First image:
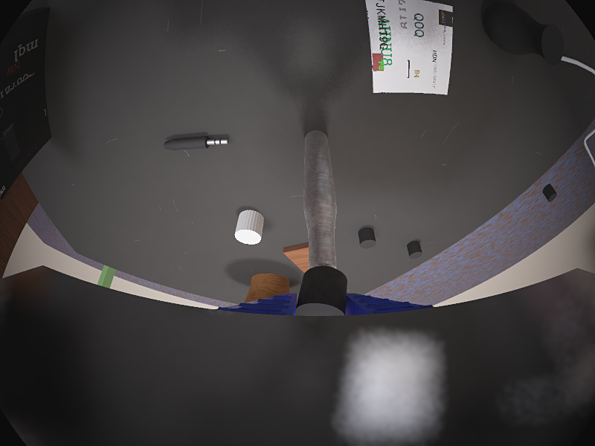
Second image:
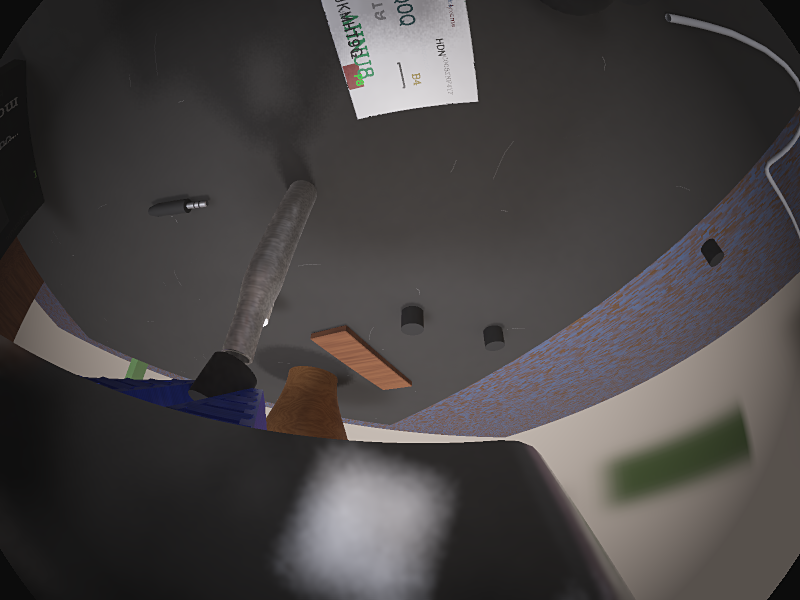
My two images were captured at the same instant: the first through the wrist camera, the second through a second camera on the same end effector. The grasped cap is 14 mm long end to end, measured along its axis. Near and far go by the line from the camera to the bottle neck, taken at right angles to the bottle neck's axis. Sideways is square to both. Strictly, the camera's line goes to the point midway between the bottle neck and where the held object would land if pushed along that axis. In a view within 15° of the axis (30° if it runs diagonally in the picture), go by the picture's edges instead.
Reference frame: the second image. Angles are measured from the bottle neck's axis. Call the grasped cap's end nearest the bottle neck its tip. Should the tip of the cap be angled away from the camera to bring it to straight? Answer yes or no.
no

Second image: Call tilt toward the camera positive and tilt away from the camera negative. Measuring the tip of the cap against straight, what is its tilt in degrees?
-6°

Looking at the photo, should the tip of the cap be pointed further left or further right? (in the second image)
It should be pointed further left.

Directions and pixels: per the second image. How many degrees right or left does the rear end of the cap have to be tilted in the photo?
16° right.
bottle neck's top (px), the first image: [322, 270]
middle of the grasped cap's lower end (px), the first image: [325, 280]
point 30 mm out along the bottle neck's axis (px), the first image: [324, 357]
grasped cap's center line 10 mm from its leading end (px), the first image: [321, 304]
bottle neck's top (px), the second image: [236, 357]
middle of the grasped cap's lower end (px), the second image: [235, 369]
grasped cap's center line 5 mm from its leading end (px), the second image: [226, 382]
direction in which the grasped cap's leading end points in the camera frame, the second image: [0.19, -0.63, 0.75]
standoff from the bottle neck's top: 0.37 cm
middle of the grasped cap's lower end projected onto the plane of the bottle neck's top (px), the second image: [238, 357]
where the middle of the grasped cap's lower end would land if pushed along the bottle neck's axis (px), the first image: [324, 270]

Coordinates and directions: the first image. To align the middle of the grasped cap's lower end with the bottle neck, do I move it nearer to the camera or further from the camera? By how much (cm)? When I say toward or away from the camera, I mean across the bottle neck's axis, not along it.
0.00 cm
